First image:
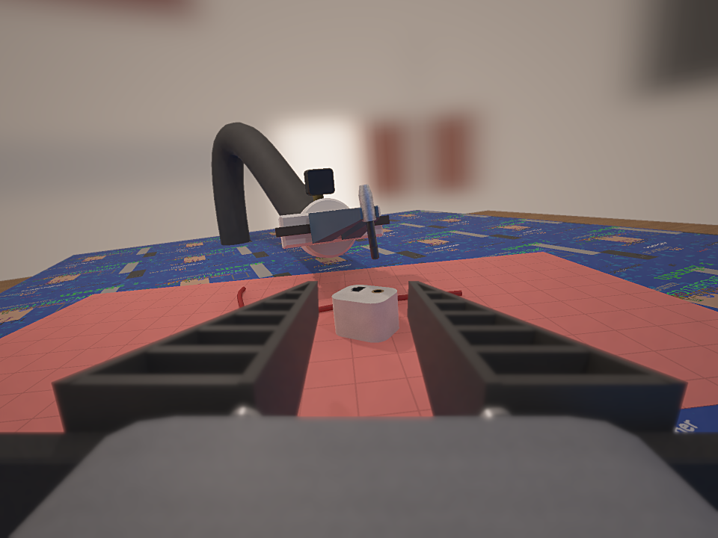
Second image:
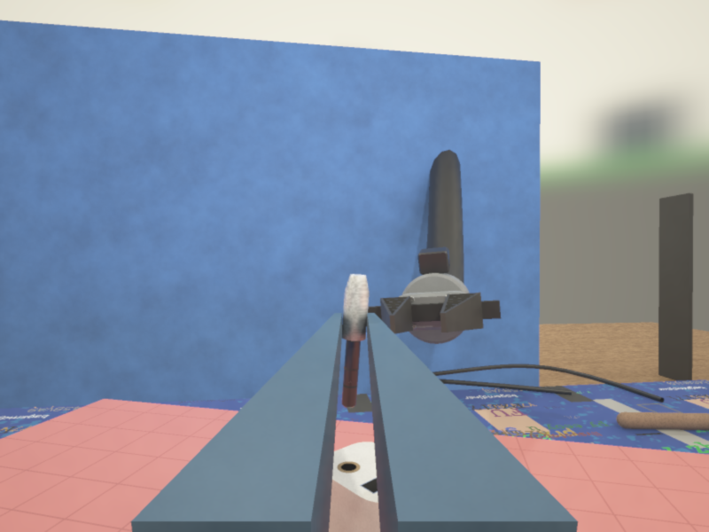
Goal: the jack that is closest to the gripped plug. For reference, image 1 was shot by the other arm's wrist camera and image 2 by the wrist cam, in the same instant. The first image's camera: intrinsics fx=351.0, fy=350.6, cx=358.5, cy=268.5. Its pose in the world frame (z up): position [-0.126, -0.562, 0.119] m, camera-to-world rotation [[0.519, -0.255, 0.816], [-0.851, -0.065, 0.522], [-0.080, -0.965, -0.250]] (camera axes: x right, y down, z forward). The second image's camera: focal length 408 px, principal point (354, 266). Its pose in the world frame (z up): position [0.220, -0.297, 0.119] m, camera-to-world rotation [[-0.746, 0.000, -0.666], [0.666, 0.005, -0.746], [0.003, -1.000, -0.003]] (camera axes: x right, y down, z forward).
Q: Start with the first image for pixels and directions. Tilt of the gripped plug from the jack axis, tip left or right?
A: right

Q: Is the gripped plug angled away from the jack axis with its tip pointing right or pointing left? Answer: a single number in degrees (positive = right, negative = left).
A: 5

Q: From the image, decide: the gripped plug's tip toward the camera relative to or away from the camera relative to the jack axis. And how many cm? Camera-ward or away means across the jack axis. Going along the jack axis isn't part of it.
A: away, 0.01 cm

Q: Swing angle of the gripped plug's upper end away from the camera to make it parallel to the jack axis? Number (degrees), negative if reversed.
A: -3
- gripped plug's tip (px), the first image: (375, 259)
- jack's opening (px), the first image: (377, 291)
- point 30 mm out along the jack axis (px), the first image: (375, 254)
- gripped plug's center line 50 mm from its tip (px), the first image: (365, 194)
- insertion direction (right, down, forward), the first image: [0.08, 0.96, 0.25]
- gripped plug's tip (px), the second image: (348, 405)
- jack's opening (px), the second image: (348, 467)
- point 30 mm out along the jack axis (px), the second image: (348, 397)
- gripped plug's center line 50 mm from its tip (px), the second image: (356, 291)
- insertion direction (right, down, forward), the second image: [0.00, 1.00, 0.00]
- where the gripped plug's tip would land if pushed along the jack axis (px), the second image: (348, 467)
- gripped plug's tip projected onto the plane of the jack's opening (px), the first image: (377, 291)
